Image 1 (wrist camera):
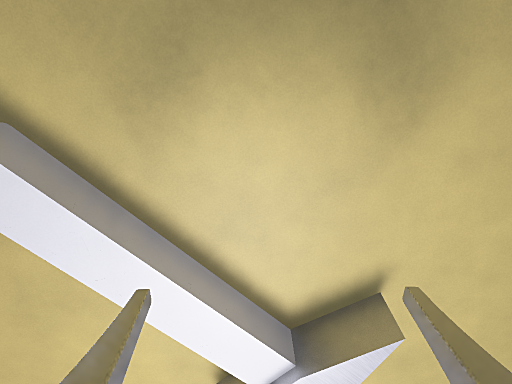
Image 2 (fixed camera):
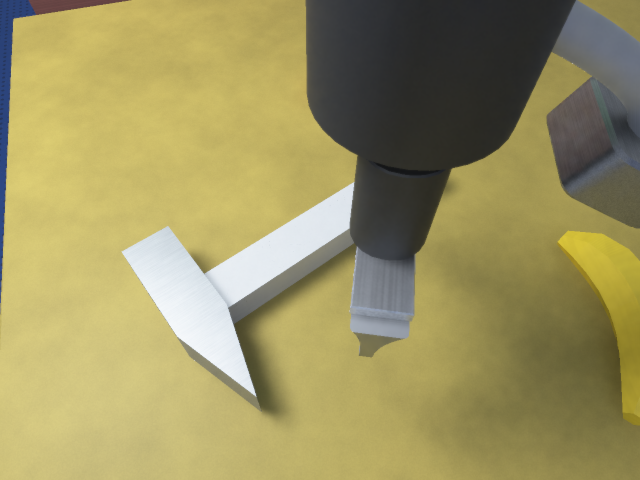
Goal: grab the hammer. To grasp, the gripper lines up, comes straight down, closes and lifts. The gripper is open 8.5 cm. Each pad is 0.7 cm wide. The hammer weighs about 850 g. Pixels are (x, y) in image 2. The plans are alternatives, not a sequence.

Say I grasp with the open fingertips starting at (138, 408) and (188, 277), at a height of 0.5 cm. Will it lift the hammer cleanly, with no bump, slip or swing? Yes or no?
No

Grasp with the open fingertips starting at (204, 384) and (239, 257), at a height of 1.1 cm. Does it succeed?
No
